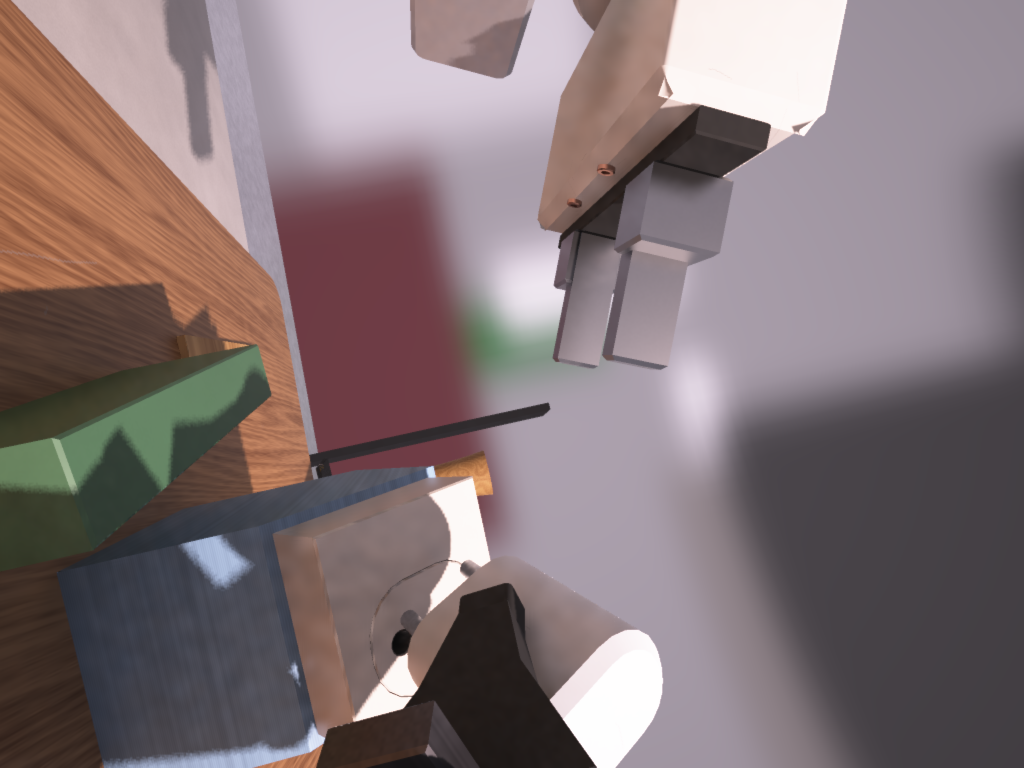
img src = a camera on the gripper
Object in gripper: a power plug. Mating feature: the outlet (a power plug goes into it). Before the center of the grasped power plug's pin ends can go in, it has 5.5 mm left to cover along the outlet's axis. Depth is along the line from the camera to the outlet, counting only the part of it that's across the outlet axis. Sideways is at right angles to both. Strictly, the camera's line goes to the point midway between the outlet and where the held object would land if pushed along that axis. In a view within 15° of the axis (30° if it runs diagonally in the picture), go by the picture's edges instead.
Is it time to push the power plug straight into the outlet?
No. Swing the power plug's back end 17 degrees toward the top of the picture and 5 degrees to the far side, pivoting on its tip. Twist it 22 degrees clockwise, as seen from its back end. Shift the power plug 8 mm toward the bottom of the picture and 5 mm to the far side. Then guide it straight in.
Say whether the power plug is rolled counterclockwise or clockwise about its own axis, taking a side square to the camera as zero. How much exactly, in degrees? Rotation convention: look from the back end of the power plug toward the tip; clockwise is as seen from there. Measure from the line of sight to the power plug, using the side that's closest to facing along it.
Clockwise, 15 degrees
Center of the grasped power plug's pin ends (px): [437, 591]
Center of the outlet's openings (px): [431, 625]
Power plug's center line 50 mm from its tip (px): [564, 698]
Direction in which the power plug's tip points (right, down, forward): [-0.57, -0.12, 0.82]
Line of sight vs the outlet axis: 40 degrees
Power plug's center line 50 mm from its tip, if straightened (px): [598, 620]
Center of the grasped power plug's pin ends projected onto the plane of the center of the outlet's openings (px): [424, 589]
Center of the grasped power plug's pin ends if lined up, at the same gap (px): [444, 628]
